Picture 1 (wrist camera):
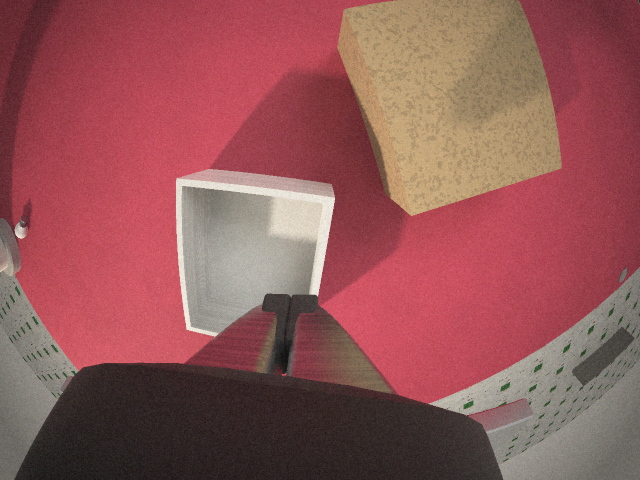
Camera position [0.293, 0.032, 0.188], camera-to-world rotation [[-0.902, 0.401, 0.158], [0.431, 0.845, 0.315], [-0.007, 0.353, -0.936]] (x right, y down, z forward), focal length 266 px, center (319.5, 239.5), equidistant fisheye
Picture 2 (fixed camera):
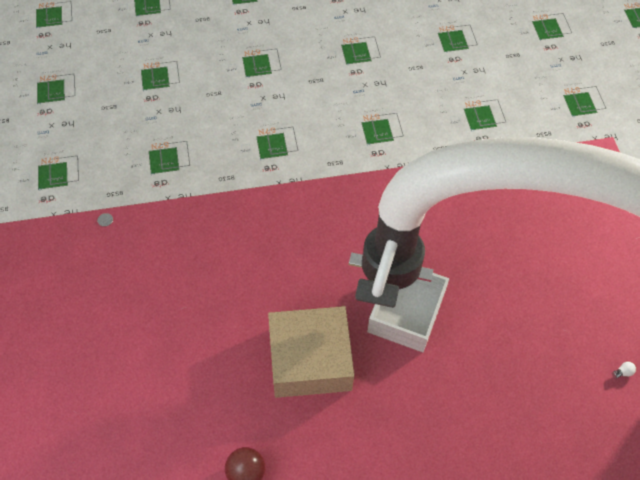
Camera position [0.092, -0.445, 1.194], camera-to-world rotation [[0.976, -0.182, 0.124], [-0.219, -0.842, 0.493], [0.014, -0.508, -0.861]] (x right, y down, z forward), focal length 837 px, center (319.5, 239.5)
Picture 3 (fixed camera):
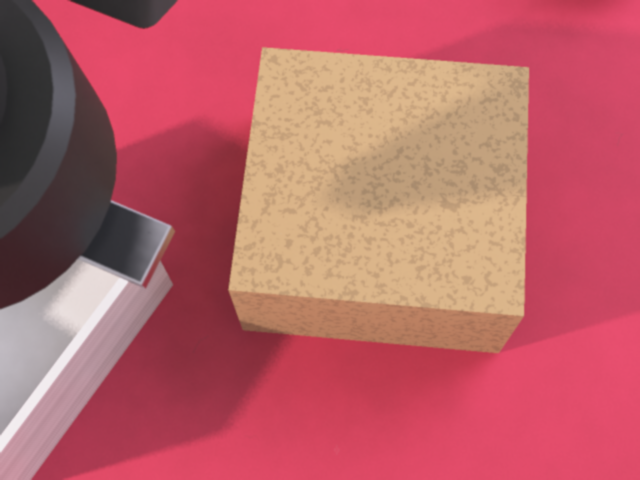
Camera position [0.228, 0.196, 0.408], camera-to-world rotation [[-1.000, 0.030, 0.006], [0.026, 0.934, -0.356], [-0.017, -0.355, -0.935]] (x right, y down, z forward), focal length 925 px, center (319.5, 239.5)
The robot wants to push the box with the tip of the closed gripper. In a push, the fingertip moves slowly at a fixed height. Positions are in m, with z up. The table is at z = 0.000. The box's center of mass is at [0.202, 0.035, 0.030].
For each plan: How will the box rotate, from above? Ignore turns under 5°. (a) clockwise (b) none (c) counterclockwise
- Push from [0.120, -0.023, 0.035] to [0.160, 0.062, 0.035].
a
